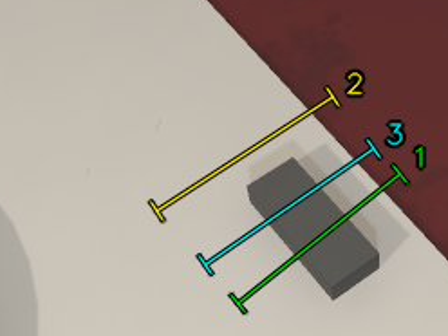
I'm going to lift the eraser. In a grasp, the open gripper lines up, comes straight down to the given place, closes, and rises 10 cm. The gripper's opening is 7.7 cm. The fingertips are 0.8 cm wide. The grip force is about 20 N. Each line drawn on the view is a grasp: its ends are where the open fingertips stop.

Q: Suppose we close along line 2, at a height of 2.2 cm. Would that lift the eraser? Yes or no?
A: No
